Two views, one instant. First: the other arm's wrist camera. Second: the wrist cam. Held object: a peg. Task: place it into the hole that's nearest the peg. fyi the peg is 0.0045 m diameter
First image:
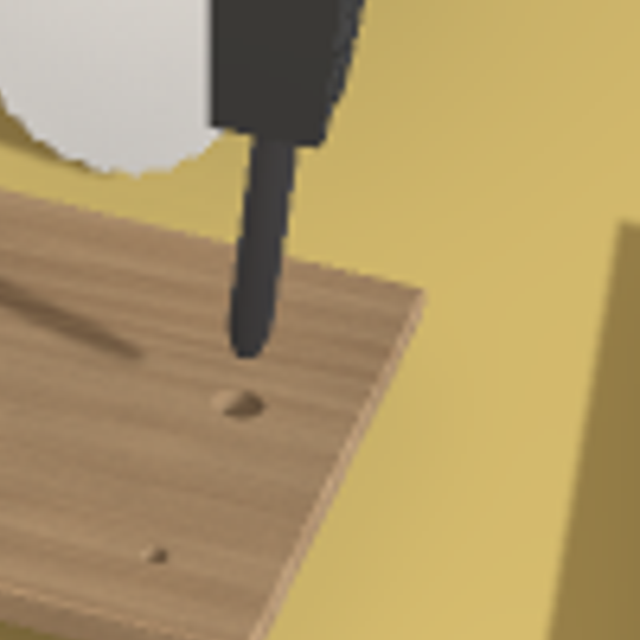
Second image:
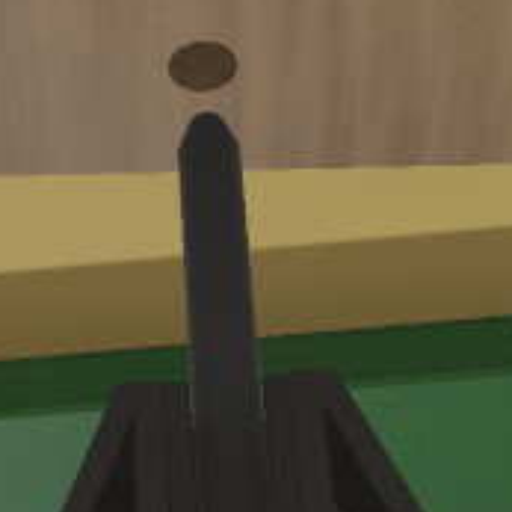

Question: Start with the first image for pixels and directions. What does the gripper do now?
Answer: It's lined up and straight, so push it straight in.
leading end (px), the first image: [246, 352]
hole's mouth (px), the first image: [238, 404]
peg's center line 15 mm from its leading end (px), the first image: [265, 217]
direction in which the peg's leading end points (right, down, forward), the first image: [-0.08, 0.76, 0.65]
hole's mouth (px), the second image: [202, 66]
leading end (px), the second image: [207, 124]
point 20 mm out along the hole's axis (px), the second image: [217, 273]
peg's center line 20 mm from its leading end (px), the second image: [223, 344]
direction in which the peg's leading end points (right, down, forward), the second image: [-0.03, -0.77, 0.64]
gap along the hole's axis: 6.0 mm
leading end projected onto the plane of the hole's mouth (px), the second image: [202, 66]
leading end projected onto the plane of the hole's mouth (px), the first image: [238, 404]
